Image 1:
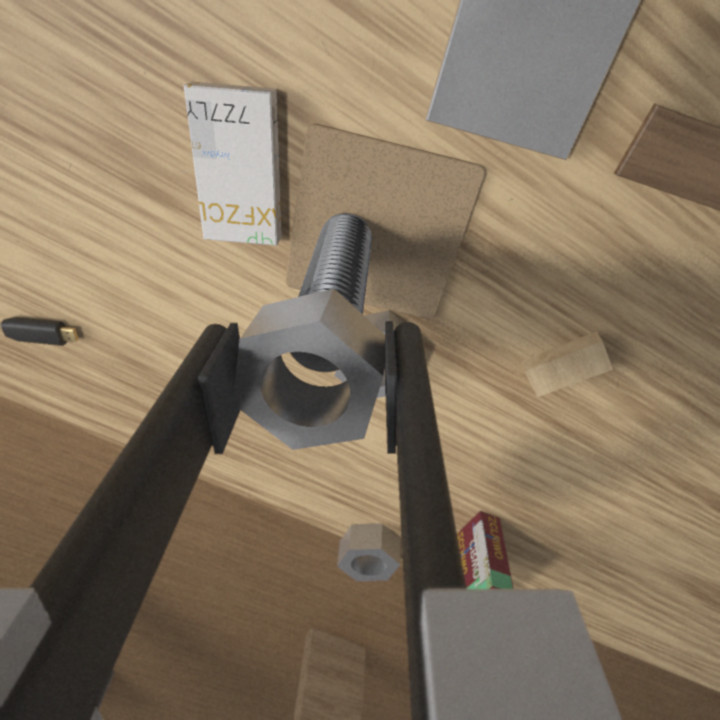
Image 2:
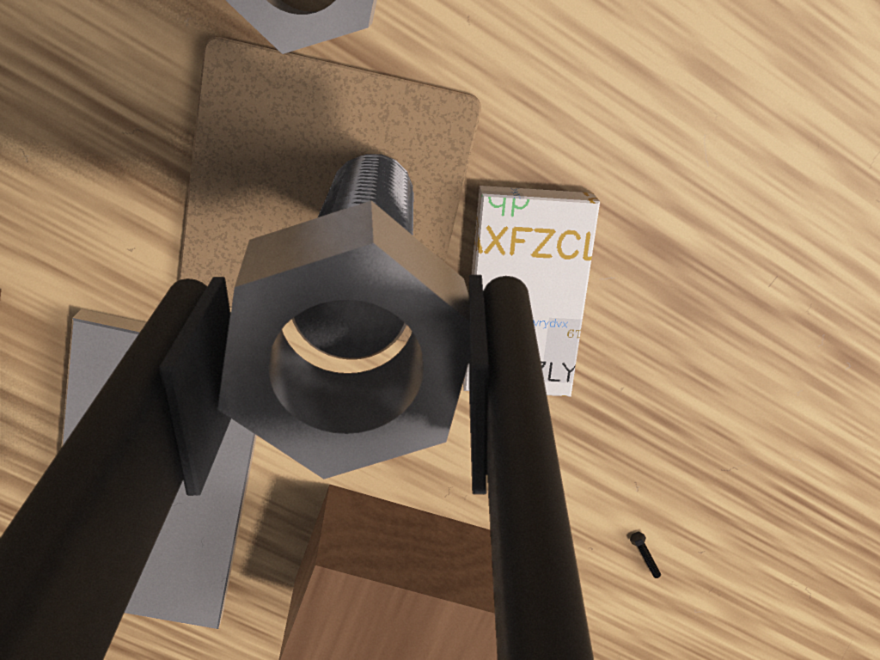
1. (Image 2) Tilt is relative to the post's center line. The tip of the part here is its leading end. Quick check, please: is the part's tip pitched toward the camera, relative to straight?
Yes
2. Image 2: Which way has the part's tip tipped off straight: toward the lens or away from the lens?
Toward the lens, by 3°.
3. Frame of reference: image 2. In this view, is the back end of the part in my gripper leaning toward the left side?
No
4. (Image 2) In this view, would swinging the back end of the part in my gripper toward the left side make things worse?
No
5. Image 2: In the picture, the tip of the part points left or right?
left
